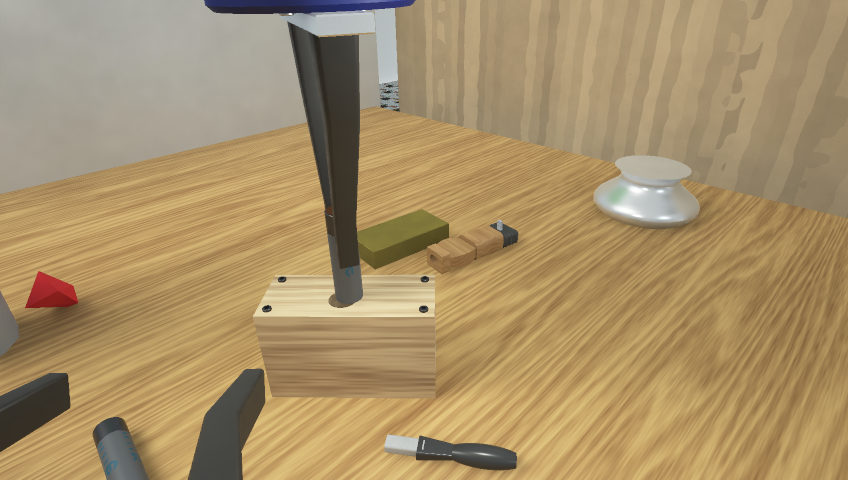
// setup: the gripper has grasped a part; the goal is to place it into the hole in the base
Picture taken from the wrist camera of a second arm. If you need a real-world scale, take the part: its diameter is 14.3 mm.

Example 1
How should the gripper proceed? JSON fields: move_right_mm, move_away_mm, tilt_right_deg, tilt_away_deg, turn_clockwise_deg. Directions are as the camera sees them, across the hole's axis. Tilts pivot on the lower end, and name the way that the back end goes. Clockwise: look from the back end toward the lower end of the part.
{"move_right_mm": -3.6, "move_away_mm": -0.8, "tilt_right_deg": 0, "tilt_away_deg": 0, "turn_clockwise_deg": 0}
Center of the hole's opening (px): (342, 299)
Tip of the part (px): (349, 296)
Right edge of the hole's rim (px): (357, 297)
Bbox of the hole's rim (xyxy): [328, 291, 357, 307]
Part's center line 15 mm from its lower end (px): (346, 272)
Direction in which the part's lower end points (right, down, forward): [0.02, 0.88, 0.48]
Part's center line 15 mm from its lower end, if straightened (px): (346, 272)
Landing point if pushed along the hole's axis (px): (349, 297)
